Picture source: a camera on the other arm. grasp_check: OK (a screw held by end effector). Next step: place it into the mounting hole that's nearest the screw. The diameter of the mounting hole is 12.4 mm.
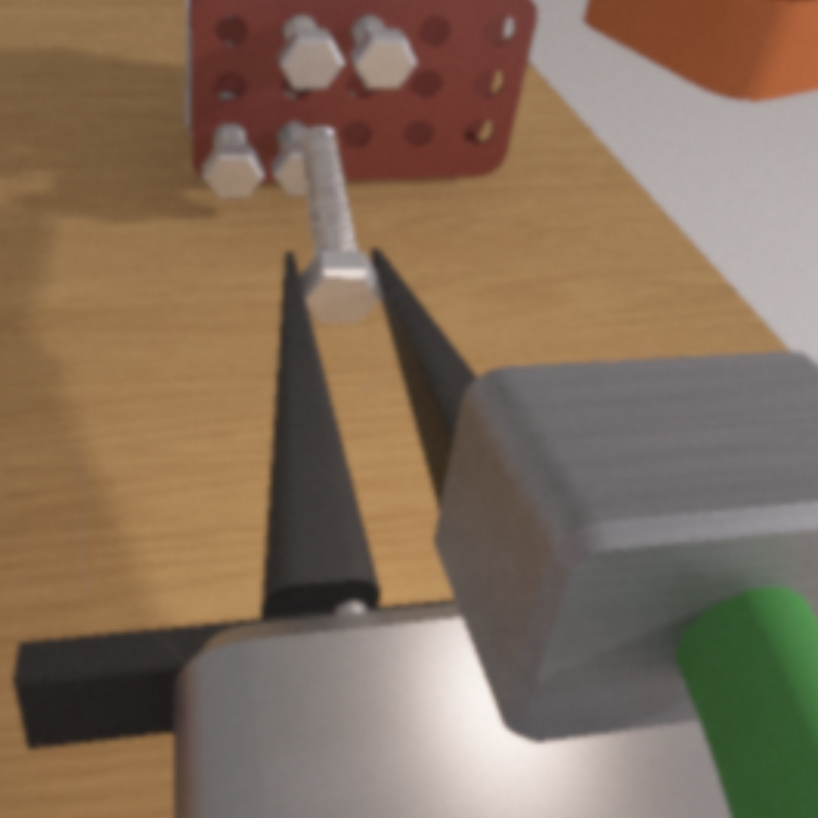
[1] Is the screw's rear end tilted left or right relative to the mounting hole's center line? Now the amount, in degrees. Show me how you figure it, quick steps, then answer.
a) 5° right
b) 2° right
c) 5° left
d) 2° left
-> Leading end at [318, 140]
50 mm back along its center line: [332, 237]
If it were straight, that would be at [347, 234]
The difference has a component of 14.9 px left
At about 3.58 px/mm, that's 14.9 / 3.58 = 4.2 mm
Its rear end leans asin(4.2 / 50) = 5° that way, so its leading end points right
So: c

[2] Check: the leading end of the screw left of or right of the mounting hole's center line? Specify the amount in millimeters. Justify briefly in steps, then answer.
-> Leading end at [318, 140], mounting hole at [296, 85]
Gap along the axis ≈ 39.5 mm
Pushed straight in, it lands at [301, 85]
Its miss has a component of 4.3 px right
Scale that way ≈ 2.66 px/mm
Offset = 4.3 / 2.66 = 1.6 mm
So: right, 1.6 mm

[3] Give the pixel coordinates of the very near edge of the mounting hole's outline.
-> [292, 71]

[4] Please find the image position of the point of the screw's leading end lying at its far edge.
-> [322, 154]

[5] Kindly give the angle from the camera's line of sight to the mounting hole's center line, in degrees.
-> 29°

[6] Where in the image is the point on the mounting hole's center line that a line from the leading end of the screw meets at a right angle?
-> [313, 140]
